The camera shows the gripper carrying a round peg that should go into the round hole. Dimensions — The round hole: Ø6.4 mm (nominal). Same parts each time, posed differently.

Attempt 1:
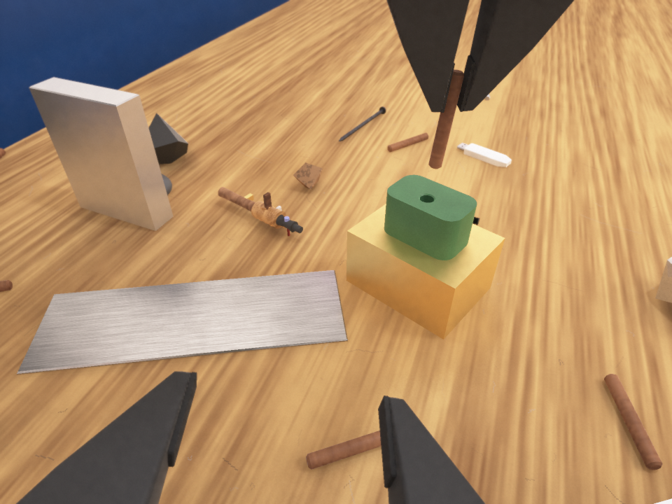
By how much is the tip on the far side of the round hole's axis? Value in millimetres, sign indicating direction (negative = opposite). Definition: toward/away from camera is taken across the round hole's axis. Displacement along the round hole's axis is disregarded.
-3
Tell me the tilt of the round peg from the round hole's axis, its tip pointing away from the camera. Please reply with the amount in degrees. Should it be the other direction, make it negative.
-5
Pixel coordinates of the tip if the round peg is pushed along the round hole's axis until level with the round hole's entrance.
(429, 202)
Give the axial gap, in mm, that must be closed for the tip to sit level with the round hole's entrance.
18 mm

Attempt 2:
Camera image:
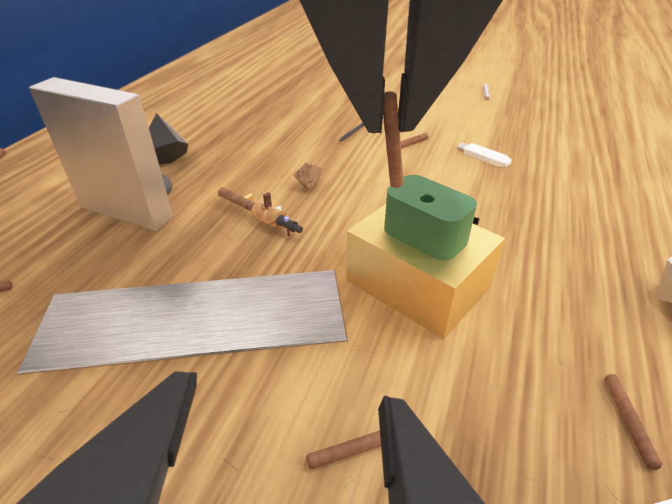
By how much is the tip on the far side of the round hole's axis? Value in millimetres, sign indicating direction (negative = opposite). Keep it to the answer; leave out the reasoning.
-15
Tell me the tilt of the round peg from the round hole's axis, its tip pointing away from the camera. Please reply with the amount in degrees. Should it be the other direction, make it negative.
+2
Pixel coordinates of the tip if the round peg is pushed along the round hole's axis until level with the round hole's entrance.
(394, 214)
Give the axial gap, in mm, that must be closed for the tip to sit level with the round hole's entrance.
15 mm

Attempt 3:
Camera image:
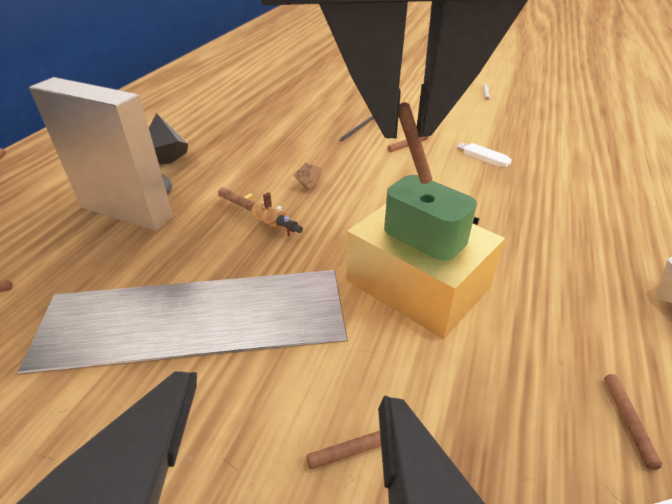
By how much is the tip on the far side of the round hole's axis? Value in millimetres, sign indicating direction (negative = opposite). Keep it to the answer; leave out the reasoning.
+4
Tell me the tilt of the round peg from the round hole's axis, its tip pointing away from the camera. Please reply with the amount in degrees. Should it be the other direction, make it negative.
+8
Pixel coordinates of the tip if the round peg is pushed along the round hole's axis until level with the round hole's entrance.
(425, 193)
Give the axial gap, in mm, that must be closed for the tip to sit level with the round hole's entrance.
7 mm

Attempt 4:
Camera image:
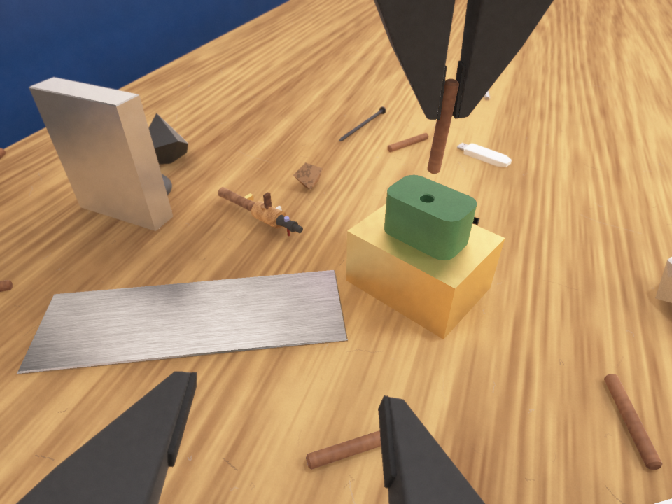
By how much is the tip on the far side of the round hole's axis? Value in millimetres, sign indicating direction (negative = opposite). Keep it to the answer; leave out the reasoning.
-3
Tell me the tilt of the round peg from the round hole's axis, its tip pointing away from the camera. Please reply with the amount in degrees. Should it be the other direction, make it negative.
+2
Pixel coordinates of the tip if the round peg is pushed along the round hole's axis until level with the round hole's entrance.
(428, 202)
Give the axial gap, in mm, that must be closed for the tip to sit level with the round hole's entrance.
16 mm

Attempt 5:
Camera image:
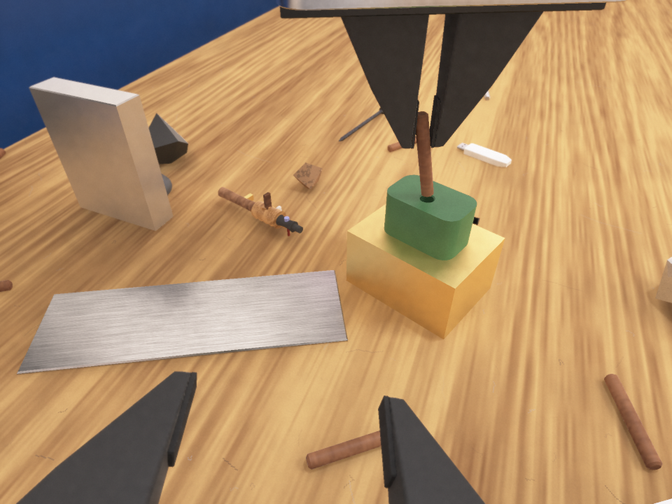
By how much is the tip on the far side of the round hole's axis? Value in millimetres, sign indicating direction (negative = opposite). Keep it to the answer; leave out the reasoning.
0
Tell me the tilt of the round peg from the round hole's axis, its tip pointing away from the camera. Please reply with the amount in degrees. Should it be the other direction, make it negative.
+3
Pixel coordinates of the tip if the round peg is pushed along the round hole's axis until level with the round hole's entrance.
(427, 198)
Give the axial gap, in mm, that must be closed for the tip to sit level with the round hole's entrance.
2 mm

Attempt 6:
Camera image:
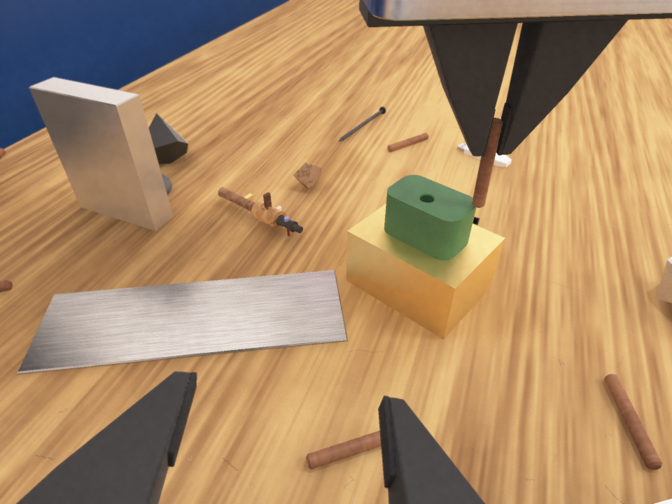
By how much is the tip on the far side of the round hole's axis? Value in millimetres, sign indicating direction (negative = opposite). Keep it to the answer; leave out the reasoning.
0
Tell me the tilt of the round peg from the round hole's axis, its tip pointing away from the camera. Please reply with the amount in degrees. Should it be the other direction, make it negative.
-3
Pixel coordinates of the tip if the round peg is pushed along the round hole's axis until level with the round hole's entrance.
(477, 206)
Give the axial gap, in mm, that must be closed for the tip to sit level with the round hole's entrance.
0 mm

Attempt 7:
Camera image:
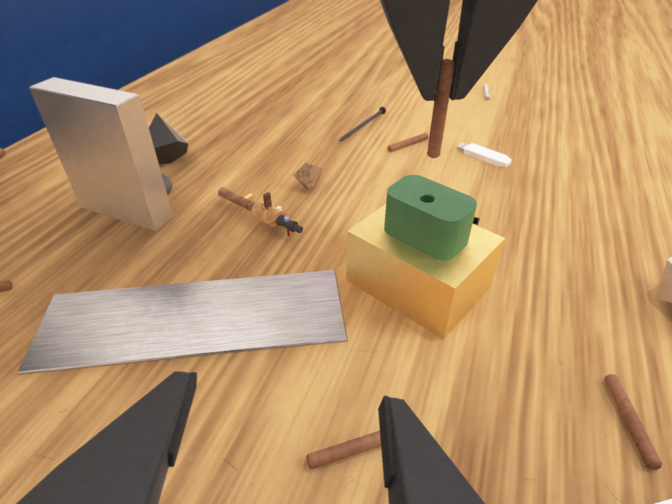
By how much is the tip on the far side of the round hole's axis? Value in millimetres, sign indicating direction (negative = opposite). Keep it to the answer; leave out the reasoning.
0
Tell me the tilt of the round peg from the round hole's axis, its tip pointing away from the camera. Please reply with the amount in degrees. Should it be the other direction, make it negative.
0
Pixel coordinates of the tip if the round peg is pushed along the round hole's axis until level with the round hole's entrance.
(427, 198)
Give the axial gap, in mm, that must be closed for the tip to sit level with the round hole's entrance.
21 mm

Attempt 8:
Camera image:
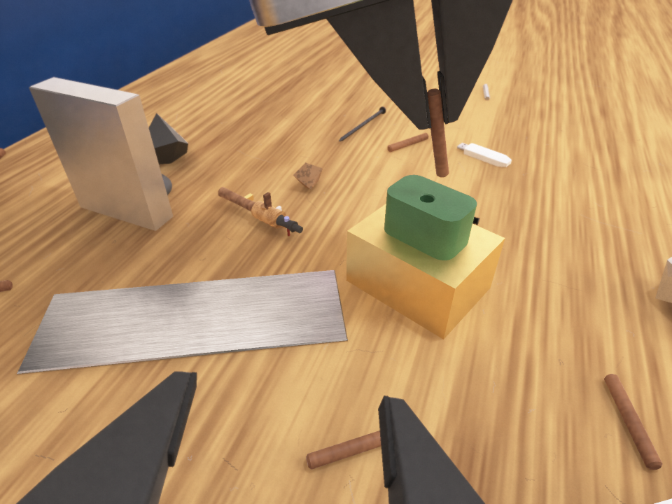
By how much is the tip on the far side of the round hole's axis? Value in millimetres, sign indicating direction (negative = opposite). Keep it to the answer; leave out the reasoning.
+4
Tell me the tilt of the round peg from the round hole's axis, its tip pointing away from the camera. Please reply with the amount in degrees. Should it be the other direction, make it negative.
+4
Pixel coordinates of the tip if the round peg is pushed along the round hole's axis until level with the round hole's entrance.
(439, 194)
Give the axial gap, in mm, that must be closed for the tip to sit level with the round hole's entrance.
10 mm
